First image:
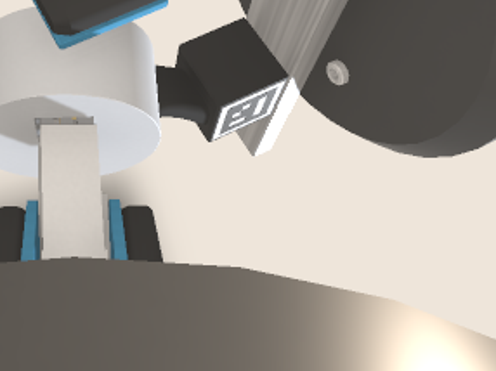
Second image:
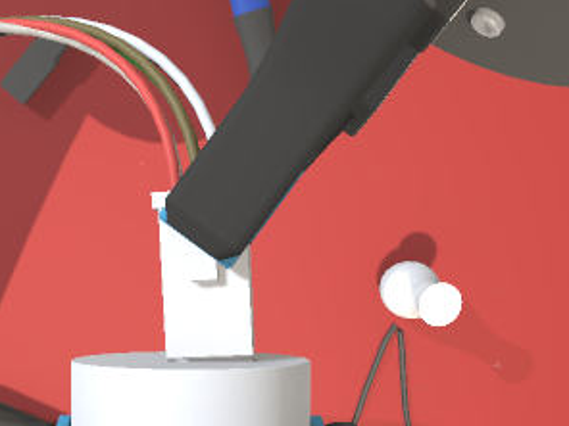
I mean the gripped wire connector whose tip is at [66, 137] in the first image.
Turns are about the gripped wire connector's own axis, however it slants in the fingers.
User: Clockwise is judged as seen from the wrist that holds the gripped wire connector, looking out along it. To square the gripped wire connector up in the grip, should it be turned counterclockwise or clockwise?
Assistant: counterclockwise
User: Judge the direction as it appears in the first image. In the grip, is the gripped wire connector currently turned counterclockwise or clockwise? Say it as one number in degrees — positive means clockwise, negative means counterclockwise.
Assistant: 5
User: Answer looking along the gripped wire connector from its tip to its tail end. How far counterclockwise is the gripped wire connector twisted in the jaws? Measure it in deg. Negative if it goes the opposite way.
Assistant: 5
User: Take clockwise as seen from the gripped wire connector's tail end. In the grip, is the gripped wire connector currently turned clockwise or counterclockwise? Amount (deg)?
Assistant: clockwise, 5 degrees
